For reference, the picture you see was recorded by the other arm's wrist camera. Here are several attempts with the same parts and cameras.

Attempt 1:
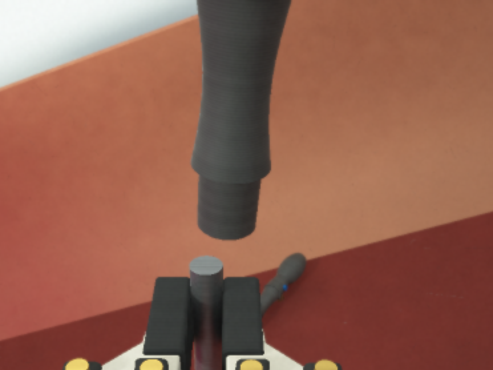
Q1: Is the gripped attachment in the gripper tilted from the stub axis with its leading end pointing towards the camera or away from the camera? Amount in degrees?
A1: Away, 2°
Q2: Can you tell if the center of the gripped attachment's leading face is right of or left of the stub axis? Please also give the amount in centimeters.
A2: Right, 0.49 cm
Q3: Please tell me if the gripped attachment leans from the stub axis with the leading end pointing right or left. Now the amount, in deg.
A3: Left, 4°
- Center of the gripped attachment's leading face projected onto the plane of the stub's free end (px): [226, 263]

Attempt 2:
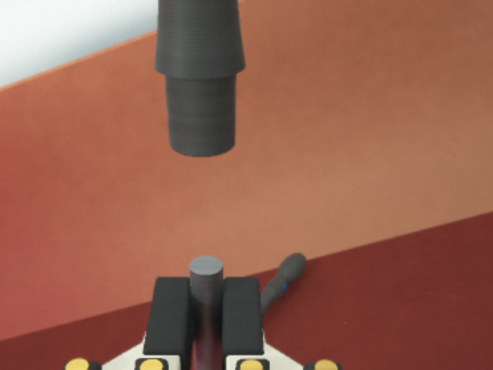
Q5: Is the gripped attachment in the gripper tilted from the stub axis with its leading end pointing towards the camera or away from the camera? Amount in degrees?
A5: 0°
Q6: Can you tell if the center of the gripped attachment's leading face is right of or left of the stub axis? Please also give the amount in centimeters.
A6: 0.00 cm
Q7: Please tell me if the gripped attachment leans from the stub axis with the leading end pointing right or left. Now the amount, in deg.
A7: 0°
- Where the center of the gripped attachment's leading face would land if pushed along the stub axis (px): [206, 265]

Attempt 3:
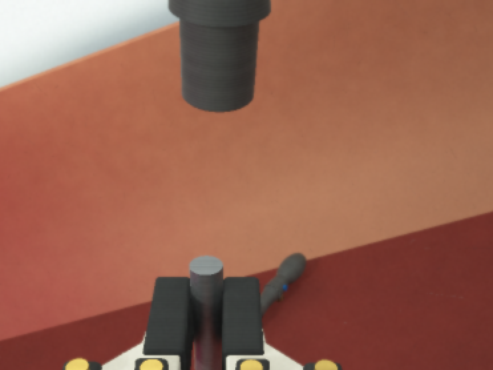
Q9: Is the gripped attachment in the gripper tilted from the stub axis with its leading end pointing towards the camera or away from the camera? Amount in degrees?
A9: Away, 9°
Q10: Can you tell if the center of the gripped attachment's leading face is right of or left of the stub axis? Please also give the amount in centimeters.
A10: Right, 0.31 cm
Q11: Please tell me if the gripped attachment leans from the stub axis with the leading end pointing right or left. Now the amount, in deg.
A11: Left, 2°
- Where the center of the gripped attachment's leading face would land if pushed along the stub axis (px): [219, 272]

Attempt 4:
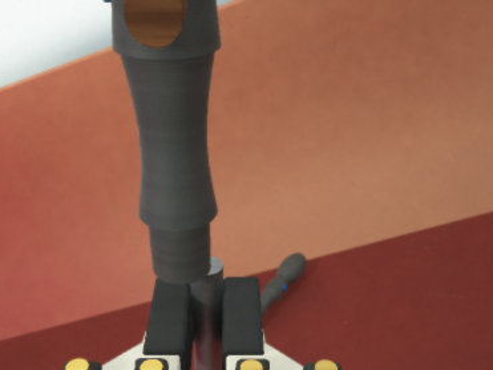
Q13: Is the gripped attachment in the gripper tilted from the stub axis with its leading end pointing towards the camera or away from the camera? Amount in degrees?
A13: 0°
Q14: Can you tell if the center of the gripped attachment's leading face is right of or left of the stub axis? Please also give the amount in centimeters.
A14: Left, 0.56 cm
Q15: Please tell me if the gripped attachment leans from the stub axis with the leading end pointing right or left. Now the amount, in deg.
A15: 0°
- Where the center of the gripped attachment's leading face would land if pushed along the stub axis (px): [182, 275]

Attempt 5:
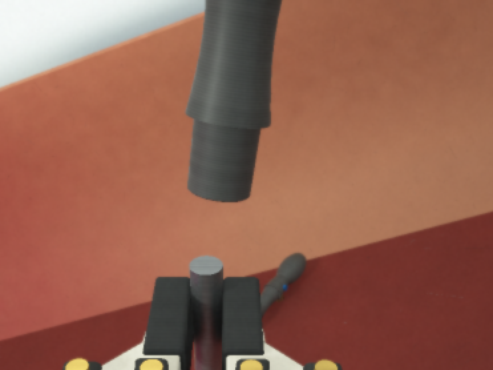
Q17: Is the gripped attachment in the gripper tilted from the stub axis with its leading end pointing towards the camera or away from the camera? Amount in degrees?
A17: Towards, 9°
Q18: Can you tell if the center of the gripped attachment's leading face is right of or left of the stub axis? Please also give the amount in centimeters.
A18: Right, 0.31 cm
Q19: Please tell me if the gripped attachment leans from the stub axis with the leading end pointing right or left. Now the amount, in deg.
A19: Left, 8°
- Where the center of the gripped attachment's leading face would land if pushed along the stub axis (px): [219, 271]

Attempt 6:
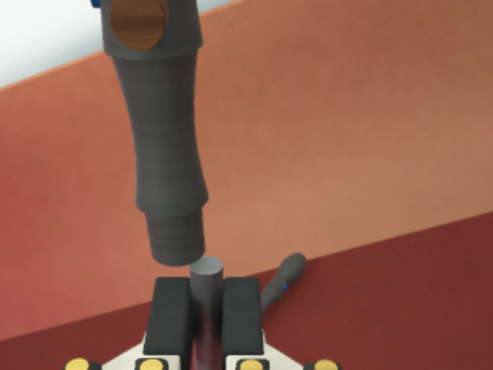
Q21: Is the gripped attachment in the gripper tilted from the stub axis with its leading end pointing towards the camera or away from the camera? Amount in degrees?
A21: Away, 1°
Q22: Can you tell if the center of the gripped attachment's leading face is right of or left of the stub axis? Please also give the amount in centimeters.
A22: Left, 0.65 cm
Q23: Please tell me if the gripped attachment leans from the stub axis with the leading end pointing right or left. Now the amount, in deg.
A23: Right, 2°
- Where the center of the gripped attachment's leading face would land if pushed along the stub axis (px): [178, 252]

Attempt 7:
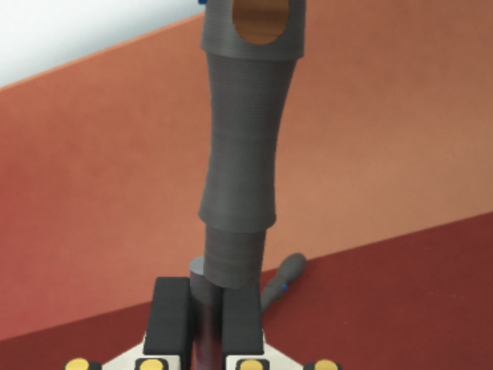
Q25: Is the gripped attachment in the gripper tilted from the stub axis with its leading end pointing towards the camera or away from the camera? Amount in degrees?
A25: Towards, 4°
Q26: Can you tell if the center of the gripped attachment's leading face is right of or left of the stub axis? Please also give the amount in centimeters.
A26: Right, 0.60 cm
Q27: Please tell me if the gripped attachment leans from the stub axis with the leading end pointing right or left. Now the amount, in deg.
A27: Left, 4°
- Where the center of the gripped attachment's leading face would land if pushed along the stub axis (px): [231, 277]
